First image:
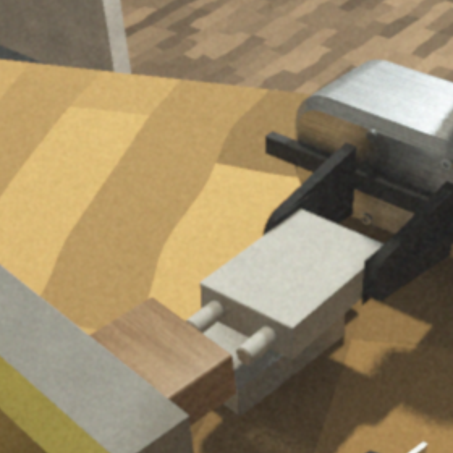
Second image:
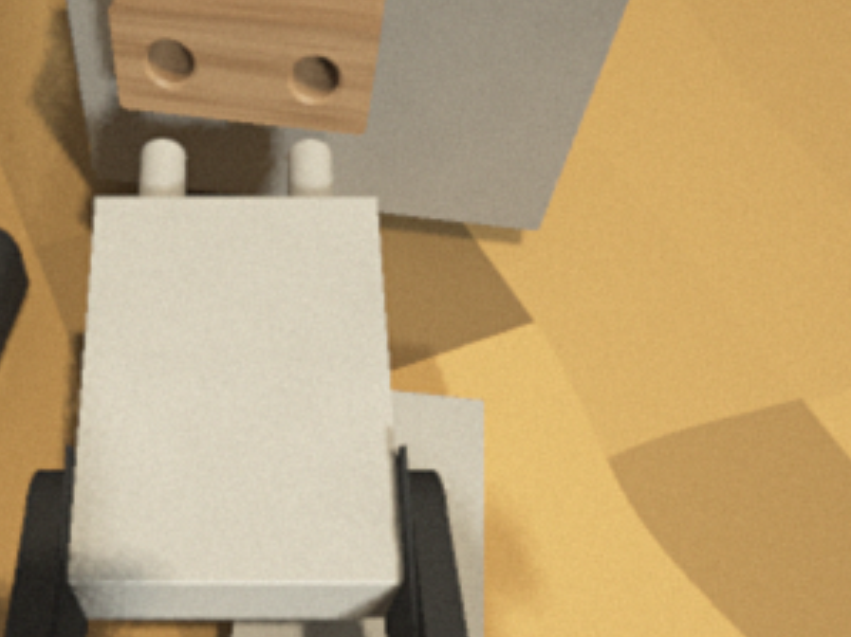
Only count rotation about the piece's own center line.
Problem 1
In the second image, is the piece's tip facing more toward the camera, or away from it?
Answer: Away
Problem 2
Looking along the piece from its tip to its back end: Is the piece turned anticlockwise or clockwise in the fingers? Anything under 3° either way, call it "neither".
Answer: neither
